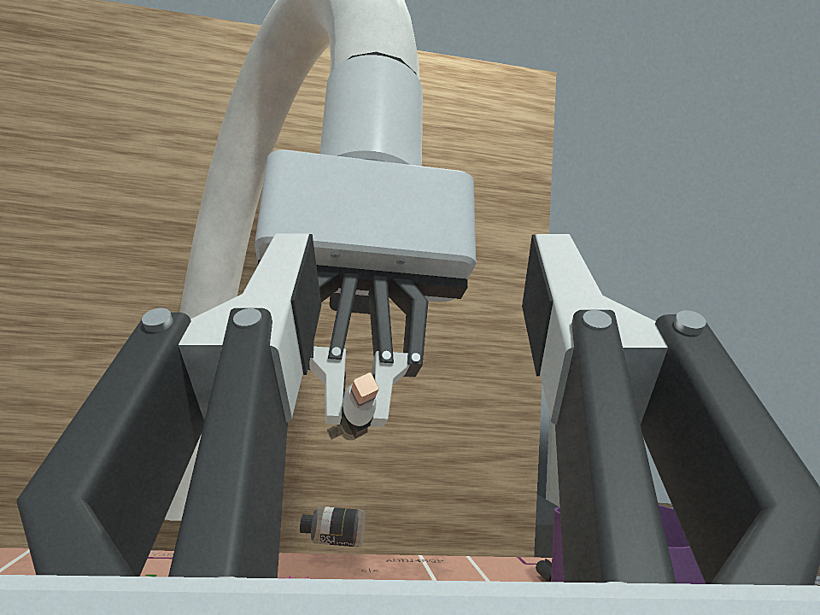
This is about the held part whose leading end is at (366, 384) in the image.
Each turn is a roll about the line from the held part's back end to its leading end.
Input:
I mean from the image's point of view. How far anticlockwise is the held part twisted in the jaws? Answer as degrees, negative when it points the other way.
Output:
29
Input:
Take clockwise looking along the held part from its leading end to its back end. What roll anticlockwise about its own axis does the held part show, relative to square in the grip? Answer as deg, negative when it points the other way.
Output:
29
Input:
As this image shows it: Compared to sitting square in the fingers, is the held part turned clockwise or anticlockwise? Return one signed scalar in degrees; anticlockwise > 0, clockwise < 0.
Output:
29
